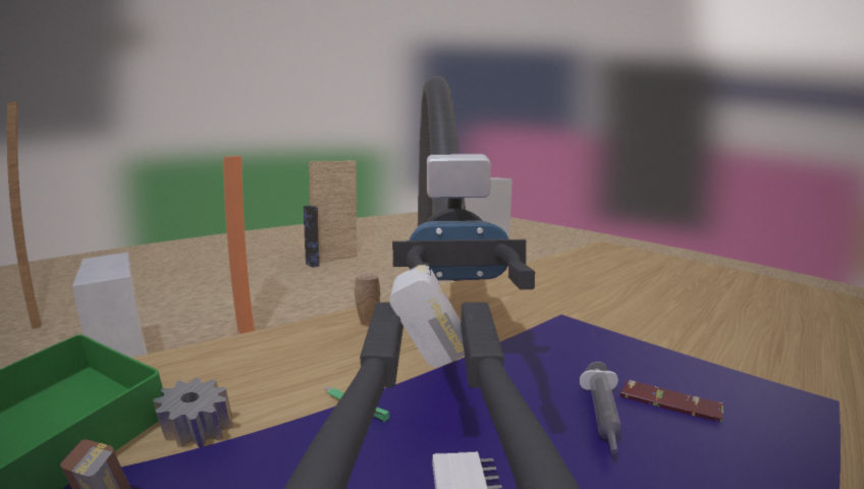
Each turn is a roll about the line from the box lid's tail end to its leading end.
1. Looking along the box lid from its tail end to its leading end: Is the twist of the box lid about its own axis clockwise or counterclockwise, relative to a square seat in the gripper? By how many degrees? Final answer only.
Counterclockwise, 28°
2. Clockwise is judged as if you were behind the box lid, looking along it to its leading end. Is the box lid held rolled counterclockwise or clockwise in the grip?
Counterclockwise
